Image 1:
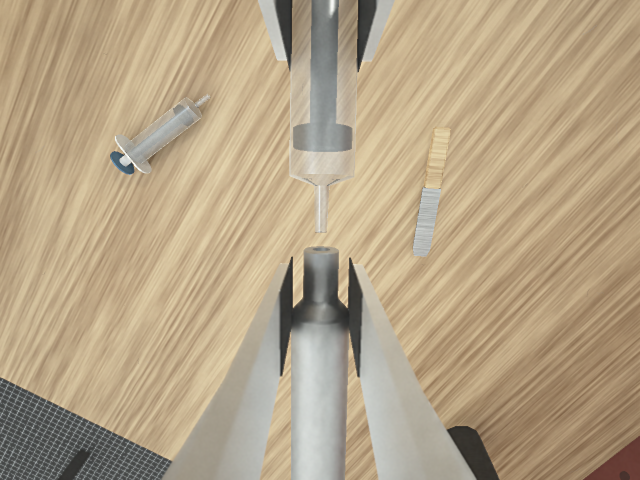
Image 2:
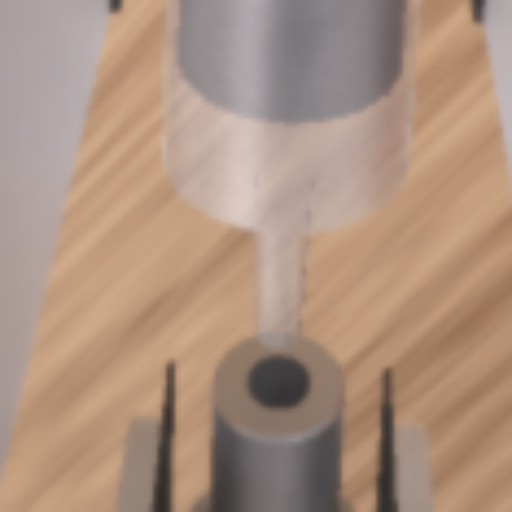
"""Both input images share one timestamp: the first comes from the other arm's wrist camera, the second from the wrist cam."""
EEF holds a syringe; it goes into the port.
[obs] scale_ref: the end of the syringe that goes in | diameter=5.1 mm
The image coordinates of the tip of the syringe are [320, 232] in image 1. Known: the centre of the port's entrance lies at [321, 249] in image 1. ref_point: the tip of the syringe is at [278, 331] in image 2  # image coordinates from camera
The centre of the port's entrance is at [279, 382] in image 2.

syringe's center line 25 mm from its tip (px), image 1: [322, 156]
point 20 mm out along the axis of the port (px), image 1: [322, 189]
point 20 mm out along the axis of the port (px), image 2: [285, 201]
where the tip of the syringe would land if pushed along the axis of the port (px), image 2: [276, 384]
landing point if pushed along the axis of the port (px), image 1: [320, 249]
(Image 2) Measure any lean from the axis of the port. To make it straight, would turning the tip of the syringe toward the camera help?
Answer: No
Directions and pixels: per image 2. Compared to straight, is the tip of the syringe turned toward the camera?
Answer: Yes
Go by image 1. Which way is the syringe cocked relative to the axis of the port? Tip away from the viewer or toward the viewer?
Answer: toward
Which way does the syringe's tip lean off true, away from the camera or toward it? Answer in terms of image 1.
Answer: Toward
